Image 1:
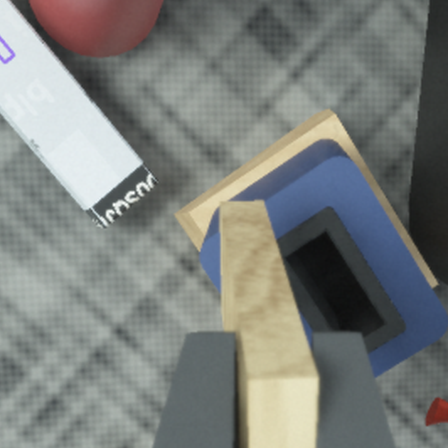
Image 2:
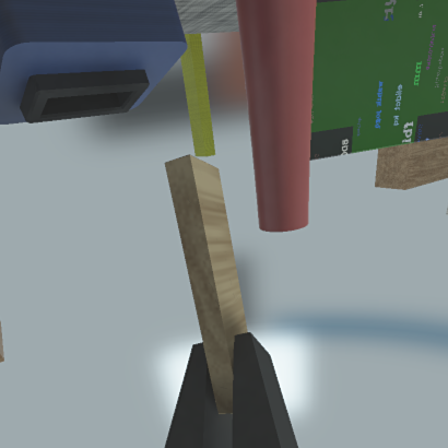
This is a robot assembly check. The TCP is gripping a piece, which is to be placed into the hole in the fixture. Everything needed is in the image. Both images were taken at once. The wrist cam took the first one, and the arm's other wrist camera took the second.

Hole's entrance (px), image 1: (335, 291)
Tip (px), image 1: (242, 258)
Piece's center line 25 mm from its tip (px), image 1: (253, 317)
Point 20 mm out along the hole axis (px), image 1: (344, 320)
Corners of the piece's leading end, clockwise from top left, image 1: (219, 201), (263, 200), (263, 312), (221, 313)
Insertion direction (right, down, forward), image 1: [-0.01, -0.35, 0.94]
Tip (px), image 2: (193, 165)
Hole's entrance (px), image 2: (89, 104)
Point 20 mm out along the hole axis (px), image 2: (125, 197)
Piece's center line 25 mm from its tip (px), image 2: (213, 267)
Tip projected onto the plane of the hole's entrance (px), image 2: (167, 81)
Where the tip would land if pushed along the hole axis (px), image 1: (244, 238)
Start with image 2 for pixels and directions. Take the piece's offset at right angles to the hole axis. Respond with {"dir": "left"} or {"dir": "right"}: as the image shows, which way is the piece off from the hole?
{"dir": "right"}
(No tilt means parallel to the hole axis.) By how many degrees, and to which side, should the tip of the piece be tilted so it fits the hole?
8° to the left
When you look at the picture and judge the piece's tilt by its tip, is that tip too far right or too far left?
The tip is too far right.
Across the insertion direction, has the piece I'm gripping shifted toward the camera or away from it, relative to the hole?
It has shifted away from the camera.
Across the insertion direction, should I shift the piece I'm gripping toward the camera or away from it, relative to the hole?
I should shift it toward the camera.
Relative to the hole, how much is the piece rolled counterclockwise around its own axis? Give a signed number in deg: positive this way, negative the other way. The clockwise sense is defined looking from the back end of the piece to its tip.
-33
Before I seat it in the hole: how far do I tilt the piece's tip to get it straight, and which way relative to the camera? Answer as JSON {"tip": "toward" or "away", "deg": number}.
{"tip": "toward", "deg": 5}
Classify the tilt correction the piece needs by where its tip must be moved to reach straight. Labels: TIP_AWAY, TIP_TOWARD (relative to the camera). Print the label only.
TIP_TOWARD
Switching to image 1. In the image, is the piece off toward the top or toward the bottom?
Top
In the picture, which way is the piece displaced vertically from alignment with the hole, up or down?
Up
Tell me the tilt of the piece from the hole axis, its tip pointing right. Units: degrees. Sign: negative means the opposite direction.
-5
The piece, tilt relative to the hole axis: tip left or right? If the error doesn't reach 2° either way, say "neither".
Left
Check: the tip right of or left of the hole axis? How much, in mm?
16 mm left
